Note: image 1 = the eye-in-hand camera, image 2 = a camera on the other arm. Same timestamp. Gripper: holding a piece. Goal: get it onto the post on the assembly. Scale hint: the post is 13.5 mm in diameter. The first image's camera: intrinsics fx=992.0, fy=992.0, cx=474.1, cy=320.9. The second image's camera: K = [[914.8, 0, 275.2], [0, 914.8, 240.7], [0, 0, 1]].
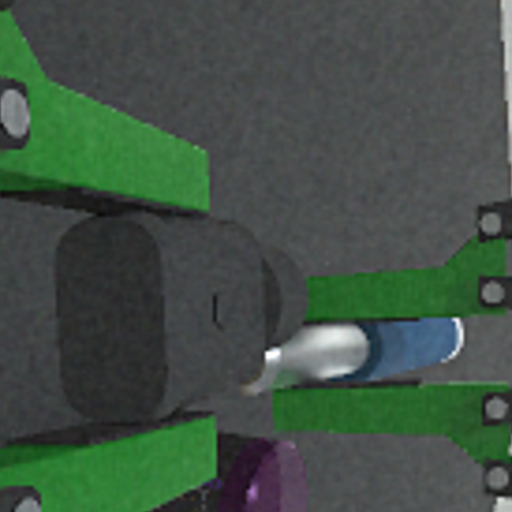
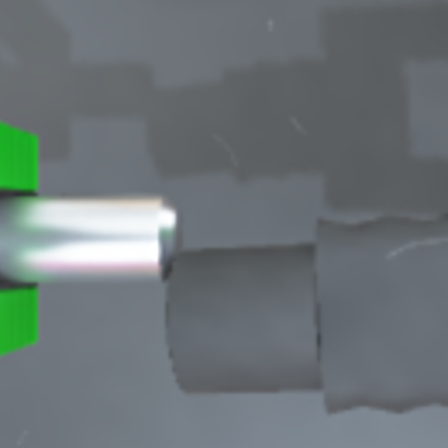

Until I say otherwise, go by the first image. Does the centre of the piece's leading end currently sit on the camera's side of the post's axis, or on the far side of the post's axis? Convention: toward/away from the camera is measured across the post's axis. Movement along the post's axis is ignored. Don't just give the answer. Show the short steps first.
The first image: leading end at [253, 297], post at [243, 361]
The second image: leading end at [185, 321], post at [177, 239]
Let g be the gap along the axis, d the offset away from the first image's camera, and s the offset downward in the first image
s ≈ -12.4 mm
In the first image it looks -3.6 mm out along the axis: 0.41 g + 0.91 d + 0.07 s = -3.6
In the second image it looks 1.2 mm out along the axis: 0.99 g + 0.14 d = 1.2
Solving: g = 1.7 mm, d = -3.8 mm
Answer: camera's side

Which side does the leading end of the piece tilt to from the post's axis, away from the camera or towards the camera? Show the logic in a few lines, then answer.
If it were straight, the piece would be seen about 23° from end-on
It's seen about 16° from end-on
Its tail end leans 23 - 16 = 7° towards the camera, so its leading end points away from the camera
Answer: away

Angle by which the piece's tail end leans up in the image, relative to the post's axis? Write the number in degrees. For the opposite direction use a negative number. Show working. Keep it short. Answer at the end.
Leading end at [253, 297]
50 mm back along its center line: [159, 312]
If it were straight, that would be at [114, 295]
The difference has a component of 20.7 px down in the image
At about 6.91 px/mm, that's 20.7 / 6.91 = 3.0 mm
Its tail end leans asin(3.0 / 50) = 3° that way, so its leading end points up in the image
Answer: -3
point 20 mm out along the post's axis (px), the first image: [196, 367]
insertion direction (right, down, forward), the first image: [0.19, -0.02, 0.98]
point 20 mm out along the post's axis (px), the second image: [307, 239]
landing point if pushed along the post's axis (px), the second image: [174, 321]
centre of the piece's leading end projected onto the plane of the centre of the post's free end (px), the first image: [257, 297]

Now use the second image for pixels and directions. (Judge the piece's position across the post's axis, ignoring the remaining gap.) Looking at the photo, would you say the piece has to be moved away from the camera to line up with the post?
Yes

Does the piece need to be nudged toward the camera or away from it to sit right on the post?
Away from it
